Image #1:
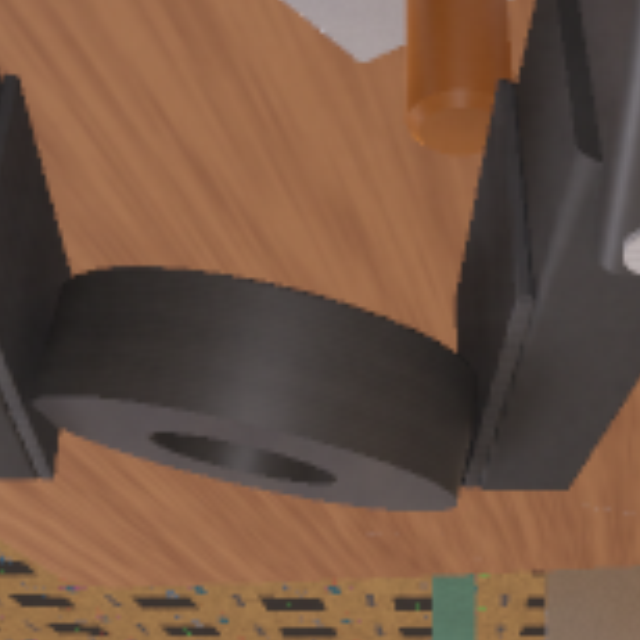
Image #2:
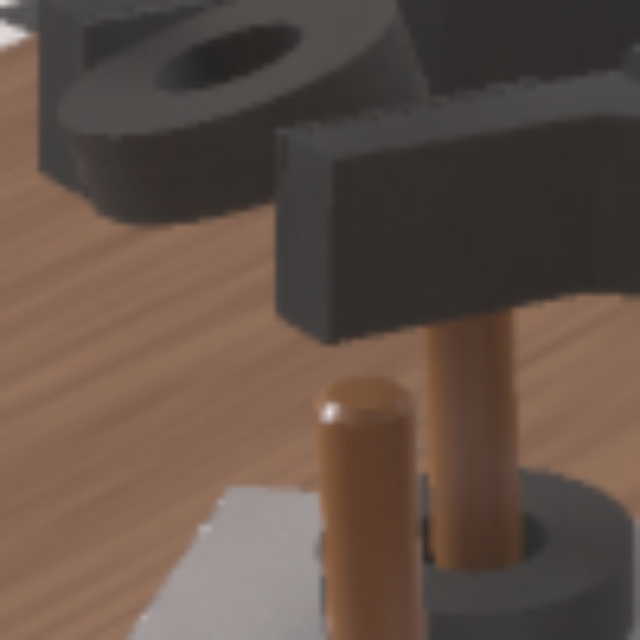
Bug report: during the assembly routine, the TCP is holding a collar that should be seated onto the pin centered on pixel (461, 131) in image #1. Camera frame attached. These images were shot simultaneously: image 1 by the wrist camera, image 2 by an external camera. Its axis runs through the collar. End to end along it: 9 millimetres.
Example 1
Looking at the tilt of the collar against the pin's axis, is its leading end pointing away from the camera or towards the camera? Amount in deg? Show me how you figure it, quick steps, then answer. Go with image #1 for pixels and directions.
If it were straight, the collar would be seen about 65° from end-on
It's seen about 77° from end-on
Its rear end leans 77 - 65 = 12° away from the camera, so its leading end points towards the camera
Answer: Towards, 12°

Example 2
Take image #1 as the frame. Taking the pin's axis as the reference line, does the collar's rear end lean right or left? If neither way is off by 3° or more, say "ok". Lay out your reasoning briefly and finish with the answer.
Leading end at (269, 341)
10 mm back along its center line: (240, 468)
If it were straight, that would be at (264, 464)
The difference has a component of 26.2 px left
At about 13.39 px/mm, that's 26.2 / 13.39 = 2.0 mm
Its rear end leans asin(2.0 / 10) = 12° that way, so its leading end points right
Answer: Left
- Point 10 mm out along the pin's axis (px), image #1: (464, 234)
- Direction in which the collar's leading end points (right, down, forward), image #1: [0.22, -0.96, 0.15]
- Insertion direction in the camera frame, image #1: [0.03, -0.94, 0.35]
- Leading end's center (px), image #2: (260, 147)
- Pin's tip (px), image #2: (364, 393)
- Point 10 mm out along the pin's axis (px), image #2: (358, 295)
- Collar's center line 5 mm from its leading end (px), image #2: (242, 99)
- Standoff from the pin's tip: 20.0 mm
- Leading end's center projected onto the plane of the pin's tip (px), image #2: (272, 340)
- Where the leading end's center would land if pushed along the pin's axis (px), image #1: (280, 127)

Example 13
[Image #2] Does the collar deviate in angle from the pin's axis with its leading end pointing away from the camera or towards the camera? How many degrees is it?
Towards, 3°
